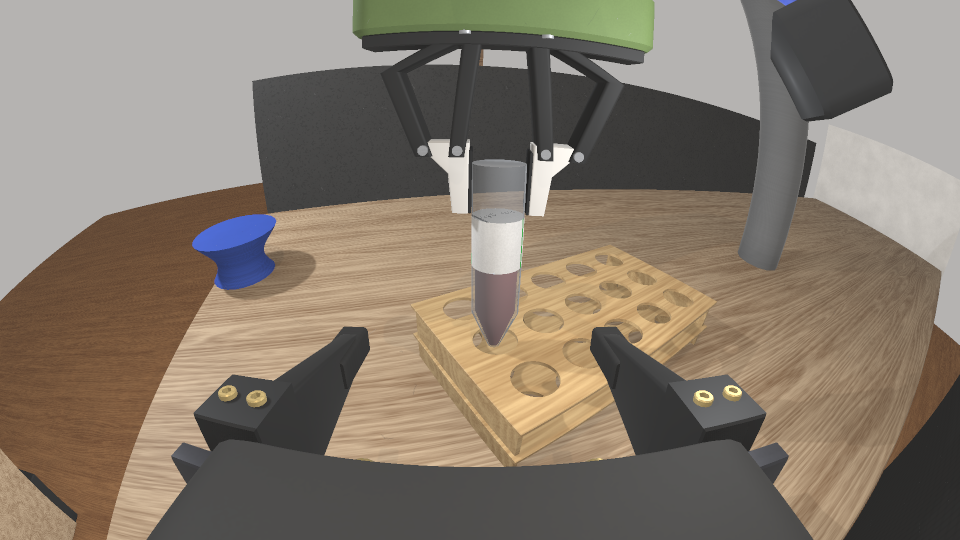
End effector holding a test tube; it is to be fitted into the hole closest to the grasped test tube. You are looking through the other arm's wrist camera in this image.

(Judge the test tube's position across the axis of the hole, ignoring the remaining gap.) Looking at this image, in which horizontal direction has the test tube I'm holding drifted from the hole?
To the left.

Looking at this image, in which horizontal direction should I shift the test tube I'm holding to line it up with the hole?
To the right.

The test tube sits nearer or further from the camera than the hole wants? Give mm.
Nearer, 6.4 mm.

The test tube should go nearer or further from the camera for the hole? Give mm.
Further, 6.4 mm.

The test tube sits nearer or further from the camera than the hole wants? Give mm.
Nearer, 6.4 mm.

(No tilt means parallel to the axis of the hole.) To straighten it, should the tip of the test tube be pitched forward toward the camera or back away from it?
The tip should be pitched back away from the camera.

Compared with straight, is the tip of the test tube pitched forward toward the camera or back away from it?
The tip is pitched forward toward the camera.

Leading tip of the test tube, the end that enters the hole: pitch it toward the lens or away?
Away
